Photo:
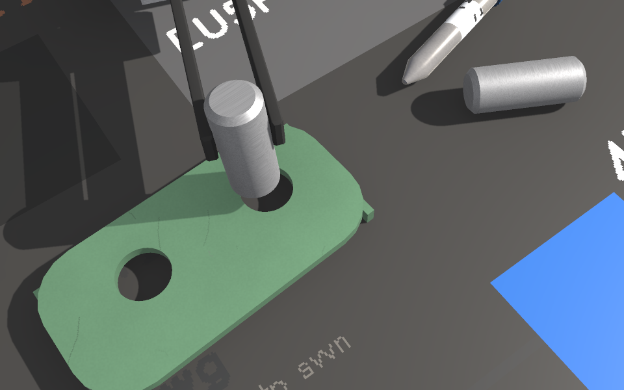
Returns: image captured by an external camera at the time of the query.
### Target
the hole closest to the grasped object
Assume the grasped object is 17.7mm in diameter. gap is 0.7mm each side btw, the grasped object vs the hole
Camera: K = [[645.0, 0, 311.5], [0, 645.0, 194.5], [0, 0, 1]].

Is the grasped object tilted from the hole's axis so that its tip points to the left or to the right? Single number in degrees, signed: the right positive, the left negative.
2
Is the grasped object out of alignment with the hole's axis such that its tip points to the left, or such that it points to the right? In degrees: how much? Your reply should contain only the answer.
right, 2 deg
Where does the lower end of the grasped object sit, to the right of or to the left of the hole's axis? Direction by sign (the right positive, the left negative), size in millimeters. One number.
-3
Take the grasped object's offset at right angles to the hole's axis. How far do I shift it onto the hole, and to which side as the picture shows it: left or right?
3 mm to the right
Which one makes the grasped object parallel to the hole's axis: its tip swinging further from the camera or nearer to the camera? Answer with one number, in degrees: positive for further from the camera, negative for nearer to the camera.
1
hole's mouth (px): (266, 188)
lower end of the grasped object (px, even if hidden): (255, 179)
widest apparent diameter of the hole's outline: 54 px
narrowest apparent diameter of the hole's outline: 45 px
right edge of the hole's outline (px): (292, 183)
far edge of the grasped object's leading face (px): (252, 163)
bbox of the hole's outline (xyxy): [239, 165, 293, 211]
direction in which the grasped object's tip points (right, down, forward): [0.08, 0.52, 0.85]
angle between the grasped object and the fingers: 88 deg
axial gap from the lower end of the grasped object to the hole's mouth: 6 mm
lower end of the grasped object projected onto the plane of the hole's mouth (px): (257, 188)
